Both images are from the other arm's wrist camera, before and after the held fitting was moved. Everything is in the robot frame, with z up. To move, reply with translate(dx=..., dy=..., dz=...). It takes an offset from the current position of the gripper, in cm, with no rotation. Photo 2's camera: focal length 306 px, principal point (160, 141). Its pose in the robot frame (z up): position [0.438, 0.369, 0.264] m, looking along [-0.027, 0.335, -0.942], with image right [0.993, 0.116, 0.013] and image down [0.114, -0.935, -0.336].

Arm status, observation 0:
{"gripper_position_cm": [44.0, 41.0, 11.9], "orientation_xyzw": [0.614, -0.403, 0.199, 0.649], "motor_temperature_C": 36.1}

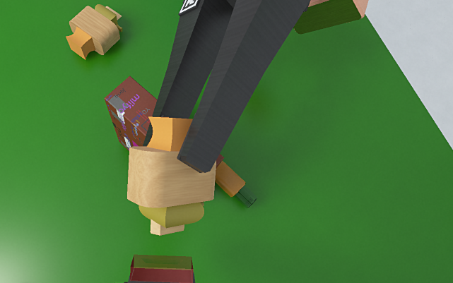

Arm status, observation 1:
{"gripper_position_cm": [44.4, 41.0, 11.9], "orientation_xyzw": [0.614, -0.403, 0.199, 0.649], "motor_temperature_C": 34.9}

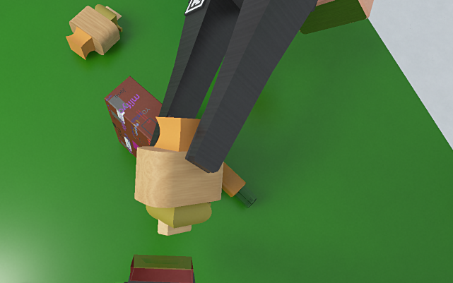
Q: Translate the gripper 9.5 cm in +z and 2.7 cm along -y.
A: translate(dx=0.0, dy=-2.7, dz=9.5)
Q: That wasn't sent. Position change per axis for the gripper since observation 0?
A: [0.4, 0.0, 0.0]
